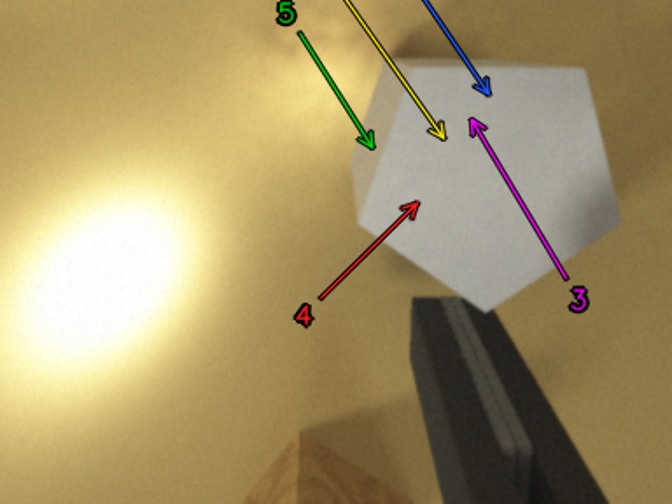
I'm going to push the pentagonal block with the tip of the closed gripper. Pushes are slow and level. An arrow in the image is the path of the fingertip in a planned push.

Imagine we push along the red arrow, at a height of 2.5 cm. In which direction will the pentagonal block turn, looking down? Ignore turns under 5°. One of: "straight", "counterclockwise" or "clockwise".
straight
